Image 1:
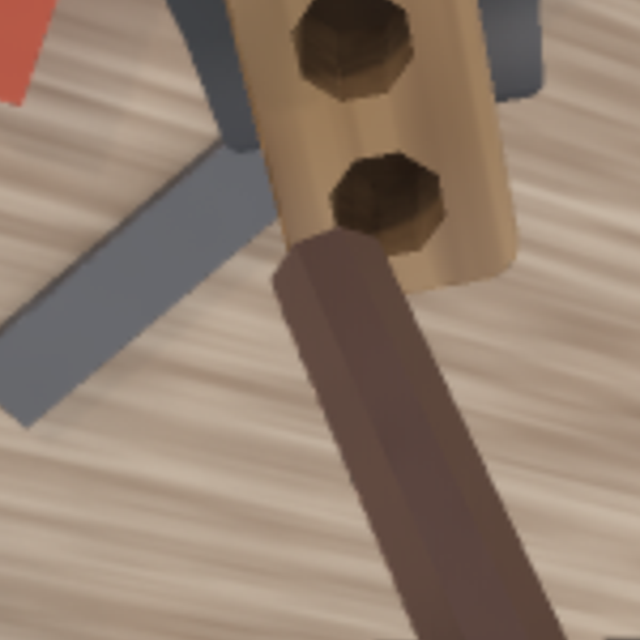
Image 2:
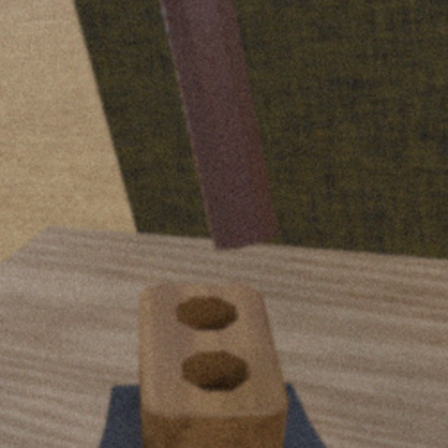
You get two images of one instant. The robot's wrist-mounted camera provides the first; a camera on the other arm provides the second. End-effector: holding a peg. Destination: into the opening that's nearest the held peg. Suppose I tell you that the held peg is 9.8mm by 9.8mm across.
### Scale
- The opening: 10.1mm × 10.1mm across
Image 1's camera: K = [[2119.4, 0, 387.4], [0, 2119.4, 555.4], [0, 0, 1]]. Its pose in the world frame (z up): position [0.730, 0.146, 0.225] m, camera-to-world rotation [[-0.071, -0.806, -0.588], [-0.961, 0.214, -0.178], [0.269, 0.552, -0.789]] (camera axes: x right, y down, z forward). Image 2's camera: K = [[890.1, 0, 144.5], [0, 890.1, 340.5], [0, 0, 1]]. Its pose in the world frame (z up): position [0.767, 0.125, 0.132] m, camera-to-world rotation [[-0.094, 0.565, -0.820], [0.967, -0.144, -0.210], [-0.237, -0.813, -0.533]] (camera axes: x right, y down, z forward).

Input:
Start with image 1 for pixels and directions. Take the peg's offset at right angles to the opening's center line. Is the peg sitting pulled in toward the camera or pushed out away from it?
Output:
Pulled in toward the camera, 0.9 mm.
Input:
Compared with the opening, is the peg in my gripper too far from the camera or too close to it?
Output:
It's too close to the camera.
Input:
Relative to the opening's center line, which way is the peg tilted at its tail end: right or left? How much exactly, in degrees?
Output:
right, 16°
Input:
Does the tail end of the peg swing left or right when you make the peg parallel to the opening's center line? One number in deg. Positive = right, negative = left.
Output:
-16
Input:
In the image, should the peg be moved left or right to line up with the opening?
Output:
Right
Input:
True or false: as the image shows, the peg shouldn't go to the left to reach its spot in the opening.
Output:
True
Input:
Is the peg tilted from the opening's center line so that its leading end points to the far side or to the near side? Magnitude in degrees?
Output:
near side, 15°
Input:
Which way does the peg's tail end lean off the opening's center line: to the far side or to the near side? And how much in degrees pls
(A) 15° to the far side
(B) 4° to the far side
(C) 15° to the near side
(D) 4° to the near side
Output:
A
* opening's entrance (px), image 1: [387, 206]
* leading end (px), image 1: [328, 275]
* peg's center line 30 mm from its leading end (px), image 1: [440, 527]
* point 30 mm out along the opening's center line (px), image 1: [398, 372]
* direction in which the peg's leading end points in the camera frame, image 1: [-0.30, -0.73, 0.62]
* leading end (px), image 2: [245, 239]
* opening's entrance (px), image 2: [206, 313]
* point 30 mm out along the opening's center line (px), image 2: [215, 143]
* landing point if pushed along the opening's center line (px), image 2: [239, 318]
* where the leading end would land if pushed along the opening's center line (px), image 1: [327, 199]
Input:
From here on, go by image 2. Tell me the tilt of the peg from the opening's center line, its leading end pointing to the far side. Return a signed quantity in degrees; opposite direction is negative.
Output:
-15
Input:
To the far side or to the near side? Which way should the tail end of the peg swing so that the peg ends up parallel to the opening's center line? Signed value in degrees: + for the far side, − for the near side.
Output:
-15
